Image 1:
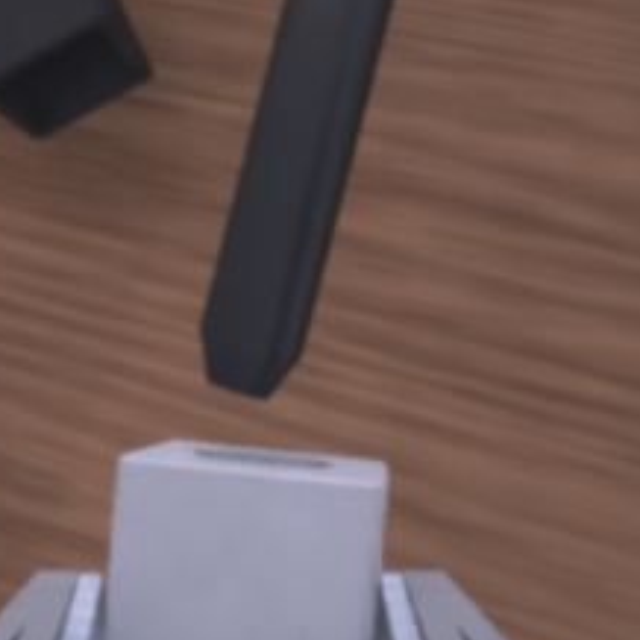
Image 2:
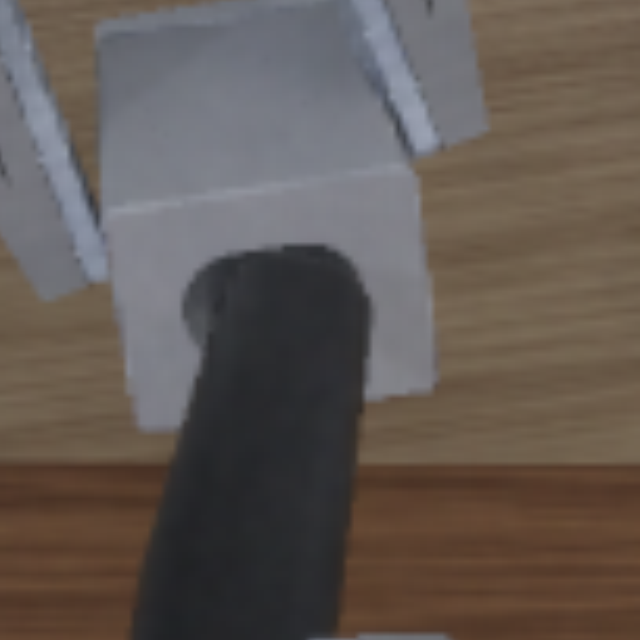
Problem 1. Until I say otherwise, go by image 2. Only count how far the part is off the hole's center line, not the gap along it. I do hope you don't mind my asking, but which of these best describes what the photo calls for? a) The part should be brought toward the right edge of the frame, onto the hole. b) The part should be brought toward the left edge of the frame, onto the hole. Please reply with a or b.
b
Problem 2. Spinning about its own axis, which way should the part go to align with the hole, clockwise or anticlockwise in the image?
It should go anticlockwise.
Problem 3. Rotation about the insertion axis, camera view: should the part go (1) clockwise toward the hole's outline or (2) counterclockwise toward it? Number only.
2
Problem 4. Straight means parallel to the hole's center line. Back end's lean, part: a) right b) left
b
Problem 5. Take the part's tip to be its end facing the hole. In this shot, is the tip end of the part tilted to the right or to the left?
It's tilted to the right.
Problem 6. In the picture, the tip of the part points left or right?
right
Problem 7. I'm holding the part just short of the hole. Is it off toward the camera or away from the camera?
It's off toward the camera.
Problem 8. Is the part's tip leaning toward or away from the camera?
It's leaning away from the camera.
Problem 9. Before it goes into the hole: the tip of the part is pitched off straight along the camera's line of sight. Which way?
Away from the lens
